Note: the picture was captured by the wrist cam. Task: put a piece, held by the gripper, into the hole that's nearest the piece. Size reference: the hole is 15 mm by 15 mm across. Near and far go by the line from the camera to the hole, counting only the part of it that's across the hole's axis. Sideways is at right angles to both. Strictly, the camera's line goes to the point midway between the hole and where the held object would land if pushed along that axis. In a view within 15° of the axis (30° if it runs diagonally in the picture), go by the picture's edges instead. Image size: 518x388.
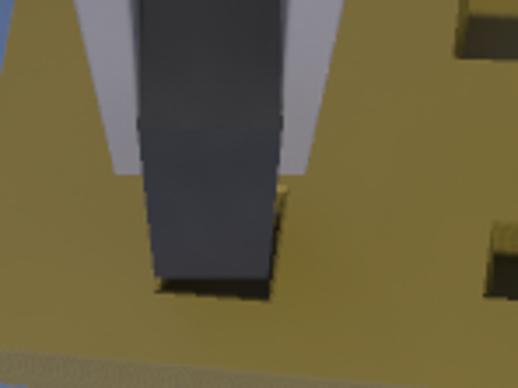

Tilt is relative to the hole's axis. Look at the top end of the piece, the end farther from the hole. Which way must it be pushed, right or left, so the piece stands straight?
Left
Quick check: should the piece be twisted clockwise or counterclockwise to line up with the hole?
clockwise
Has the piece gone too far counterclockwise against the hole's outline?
Yes
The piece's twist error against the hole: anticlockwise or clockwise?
The twist error is anticlockwise.
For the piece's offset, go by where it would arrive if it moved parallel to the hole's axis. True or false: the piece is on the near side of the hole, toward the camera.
False
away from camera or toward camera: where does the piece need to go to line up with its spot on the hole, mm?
toward camera, 1.4 mm
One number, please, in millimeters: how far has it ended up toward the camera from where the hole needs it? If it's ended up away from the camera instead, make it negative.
-1.4 mm
